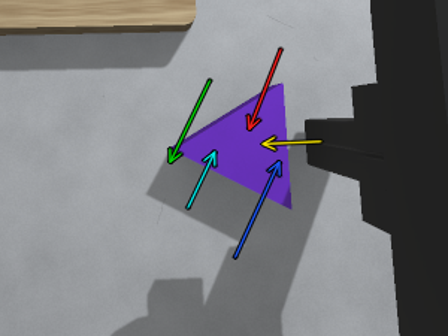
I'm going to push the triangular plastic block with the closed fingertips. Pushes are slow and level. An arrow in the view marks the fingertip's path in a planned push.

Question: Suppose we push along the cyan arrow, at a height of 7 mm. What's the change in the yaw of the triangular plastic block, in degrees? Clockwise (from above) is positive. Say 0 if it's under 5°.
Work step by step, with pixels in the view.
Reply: The push goes from (188, 207) to (214, 152).
In the view, it goes mostly up.
The center of mass is at (244, 145).
The push's line passes left of the center of mass.
Pushing up, left of the center of mass, turns it clockwise.
Answer: 29
